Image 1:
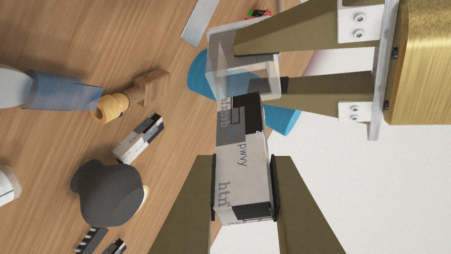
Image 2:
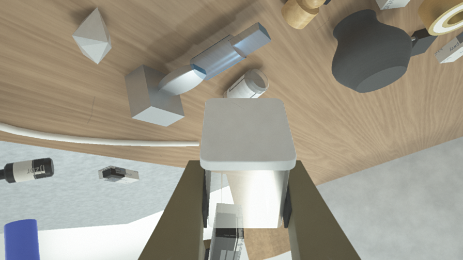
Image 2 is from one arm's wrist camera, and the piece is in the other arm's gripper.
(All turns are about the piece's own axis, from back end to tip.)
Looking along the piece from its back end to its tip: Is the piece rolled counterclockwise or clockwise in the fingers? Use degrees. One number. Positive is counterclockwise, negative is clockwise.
+15

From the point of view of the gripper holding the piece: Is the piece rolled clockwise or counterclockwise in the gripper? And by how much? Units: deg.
15° counterclockwise

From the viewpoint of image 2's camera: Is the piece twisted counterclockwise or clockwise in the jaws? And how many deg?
15° clockwise

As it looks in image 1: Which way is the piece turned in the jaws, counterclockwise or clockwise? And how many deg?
15° counterclockwise

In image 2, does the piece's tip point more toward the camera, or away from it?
Toward
